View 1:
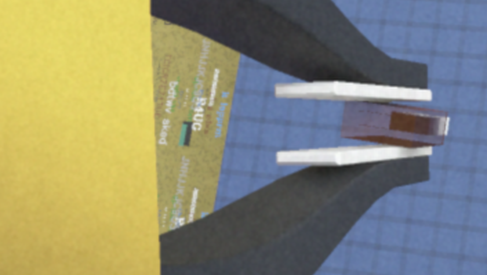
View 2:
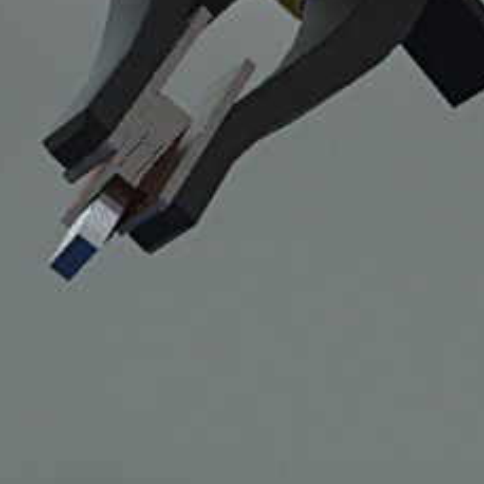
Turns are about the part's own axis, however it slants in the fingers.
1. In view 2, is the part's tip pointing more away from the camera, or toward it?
toward
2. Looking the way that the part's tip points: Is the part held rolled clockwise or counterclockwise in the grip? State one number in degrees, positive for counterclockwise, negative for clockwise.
-9
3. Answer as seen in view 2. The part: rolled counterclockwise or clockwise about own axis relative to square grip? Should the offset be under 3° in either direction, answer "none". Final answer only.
counterclockwise
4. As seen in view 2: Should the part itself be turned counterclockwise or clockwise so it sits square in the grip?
clockwise
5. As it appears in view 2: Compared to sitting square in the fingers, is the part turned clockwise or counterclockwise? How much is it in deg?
counterclockwise, 9°
